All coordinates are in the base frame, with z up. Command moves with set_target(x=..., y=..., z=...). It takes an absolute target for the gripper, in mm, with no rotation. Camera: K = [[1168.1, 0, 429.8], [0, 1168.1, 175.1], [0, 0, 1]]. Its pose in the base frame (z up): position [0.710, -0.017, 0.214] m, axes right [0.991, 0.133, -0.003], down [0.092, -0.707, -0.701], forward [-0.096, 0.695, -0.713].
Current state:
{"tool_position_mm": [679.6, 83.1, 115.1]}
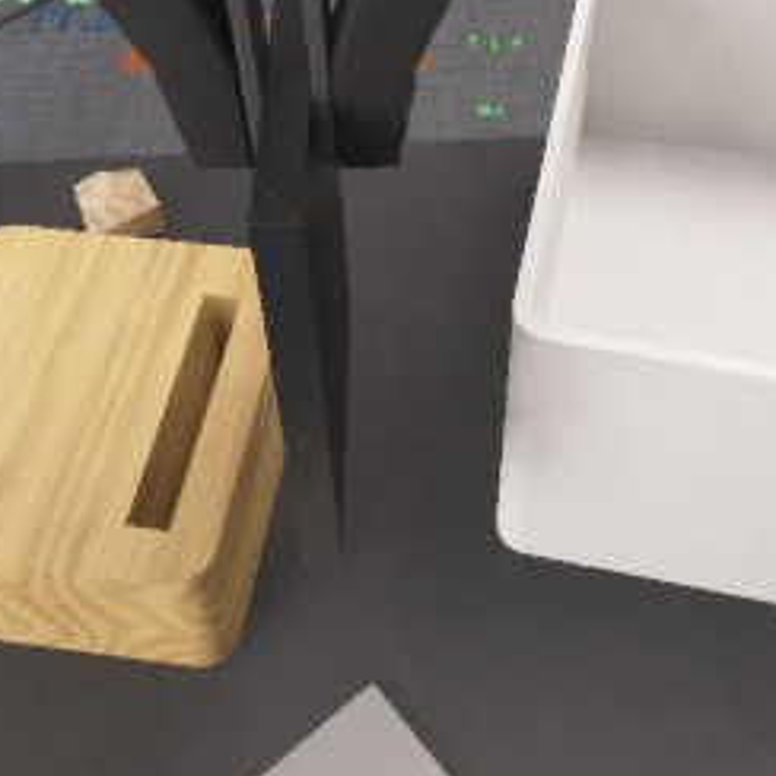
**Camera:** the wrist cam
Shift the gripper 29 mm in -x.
set_target(x=650.6, y=83.1, z=115.1)
